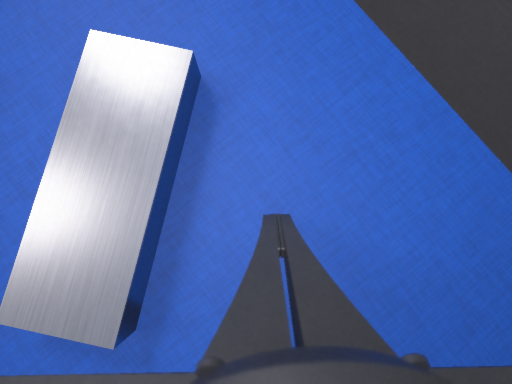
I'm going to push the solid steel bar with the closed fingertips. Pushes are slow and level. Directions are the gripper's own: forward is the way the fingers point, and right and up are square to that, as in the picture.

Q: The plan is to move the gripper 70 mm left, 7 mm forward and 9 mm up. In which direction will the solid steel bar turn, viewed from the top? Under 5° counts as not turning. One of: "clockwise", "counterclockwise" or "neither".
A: clockwise

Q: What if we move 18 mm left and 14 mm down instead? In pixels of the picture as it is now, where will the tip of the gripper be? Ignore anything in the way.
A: (232, 243)

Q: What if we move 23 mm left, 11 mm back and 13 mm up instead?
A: (215, 207)
